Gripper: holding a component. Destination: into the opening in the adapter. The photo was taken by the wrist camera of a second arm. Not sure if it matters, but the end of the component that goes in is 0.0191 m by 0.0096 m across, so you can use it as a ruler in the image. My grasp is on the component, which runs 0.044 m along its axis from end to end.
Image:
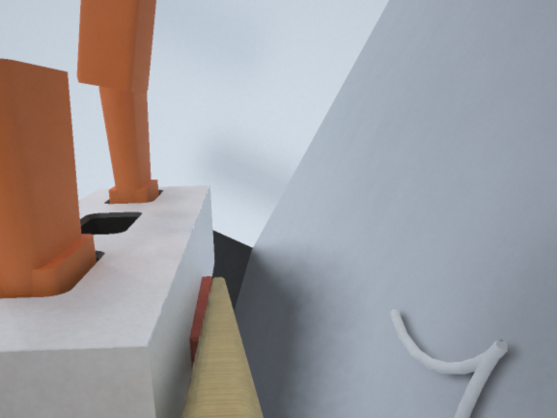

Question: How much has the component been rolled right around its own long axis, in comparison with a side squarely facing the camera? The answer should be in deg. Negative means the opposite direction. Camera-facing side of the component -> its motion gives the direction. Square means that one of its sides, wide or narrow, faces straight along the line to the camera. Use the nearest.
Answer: -13

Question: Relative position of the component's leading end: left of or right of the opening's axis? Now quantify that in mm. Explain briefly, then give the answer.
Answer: Tip at [115, 88], opening at [104, 222]
Gap along the axis ≈ 25.2 mm
Pushed straight in, it lands at [129, 219]
Its miss has a component of 25.1 px right
Scale that way ≈ 5.03 px/mm
Offset = 25.1 / 5.03 = 5.0 mm
So: Right, 5.0 mm

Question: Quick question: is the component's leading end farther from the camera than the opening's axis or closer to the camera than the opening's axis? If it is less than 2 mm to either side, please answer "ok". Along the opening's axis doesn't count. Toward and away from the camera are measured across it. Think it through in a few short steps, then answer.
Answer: Tip at [115, 88], opening at [104, 222]
Gap along the axis ≈ 25.2 mm
Pushed straight in, it lands at [129, 219]
Its miss has a component of 1.0 px farther from the camera
Scale that way ≈ 0.94 px/mm
Offset = 1.0 / 0.94 = 1.1 mm
So: ok

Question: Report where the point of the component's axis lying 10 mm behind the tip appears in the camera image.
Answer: [119, 31]

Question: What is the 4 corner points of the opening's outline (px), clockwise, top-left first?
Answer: [61, 234], [91, 213], [139, 212], [119, 232]

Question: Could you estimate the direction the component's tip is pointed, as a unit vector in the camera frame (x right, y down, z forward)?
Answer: [-0.16, 0.93, 0.32]

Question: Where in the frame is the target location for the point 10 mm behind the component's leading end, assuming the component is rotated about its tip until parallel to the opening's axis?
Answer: [108, 30]
